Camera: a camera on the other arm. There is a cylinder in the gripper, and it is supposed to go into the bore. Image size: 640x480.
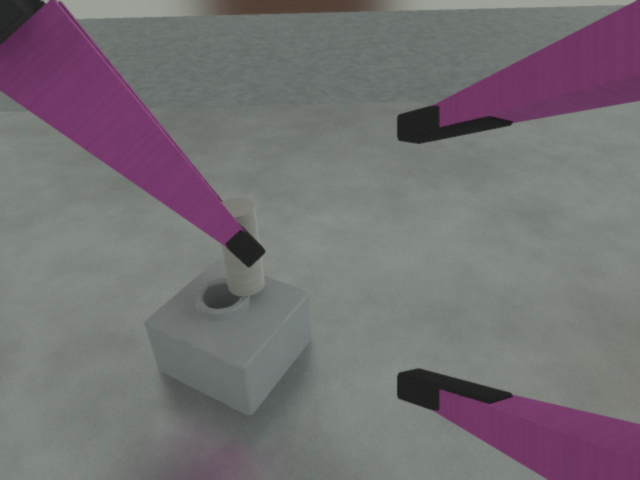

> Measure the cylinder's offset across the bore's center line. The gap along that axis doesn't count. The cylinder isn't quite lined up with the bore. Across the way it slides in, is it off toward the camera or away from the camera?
away
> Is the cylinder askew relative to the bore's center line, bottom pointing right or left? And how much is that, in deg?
1° right
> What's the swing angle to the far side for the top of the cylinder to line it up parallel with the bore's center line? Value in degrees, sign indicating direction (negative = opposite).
-3
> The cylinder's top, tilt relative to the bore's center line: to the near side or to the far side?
far side
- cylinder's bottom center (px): (246, 284)
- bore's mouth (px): (221, 294)
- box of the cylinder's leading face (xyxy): [228, 273, 264, 296]
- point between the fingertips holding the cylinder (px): (247, 245)
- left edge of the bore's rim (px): (202, 297)
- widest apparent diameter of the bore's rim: 39 px
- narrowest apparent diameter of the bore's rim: 25 px
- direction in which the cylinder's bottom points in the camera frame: [0.05, 0.84, 0.54]
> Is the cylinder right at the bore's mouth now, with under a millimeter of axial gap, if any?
yes
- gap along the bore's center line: 0.6 mm
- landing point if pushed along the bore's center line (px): (246, 285)
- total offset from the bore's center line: 12.1 mm
